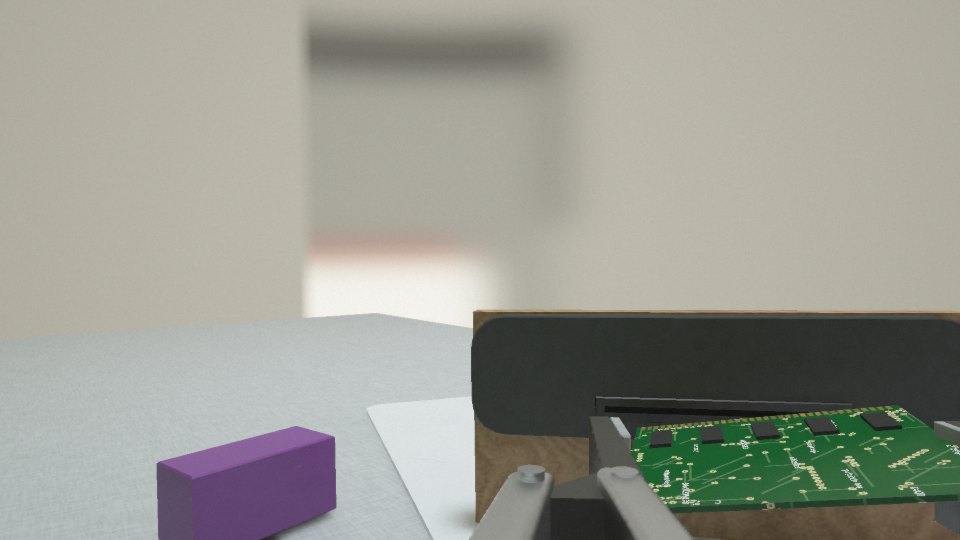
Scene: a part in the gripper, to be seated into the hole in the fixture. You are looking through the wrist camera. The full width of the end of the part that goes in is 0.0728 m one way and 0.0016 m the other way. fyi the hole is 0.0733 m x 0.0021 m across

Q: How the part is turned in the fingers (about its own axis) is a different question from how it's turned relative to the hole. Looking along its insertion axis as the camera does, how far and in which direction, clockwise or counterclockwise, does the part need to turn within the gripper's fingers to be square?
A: It needs to turn 9.8° clockwise in the fingers.

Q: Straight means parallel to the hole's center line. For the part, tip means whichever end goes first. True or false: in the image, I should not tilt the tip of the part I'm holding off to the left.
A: False

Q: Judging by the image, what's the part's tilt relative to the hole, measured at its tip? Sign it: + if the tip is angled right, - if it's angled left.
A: 7.9°

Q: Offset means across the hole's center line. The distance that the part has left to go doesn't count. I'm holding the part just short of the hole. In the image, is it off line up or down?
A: up

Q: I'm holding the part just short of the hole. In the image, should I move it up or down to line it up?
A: down

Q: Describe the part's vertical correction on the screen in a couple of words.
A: Move it down

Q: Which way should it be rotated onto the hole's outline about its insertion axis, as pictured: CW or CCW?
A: CW

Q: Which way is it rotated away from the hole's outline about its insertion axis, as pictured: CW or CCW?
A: CCW

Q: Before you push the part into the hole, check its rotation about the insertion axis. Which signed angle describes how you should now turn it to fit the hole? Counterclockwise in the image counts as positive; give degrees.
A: -9.4°

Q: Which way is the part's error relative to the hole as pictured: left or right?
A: Right

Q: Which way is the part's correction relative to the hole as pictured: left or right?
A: Left

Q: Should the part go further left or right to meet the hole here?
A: left
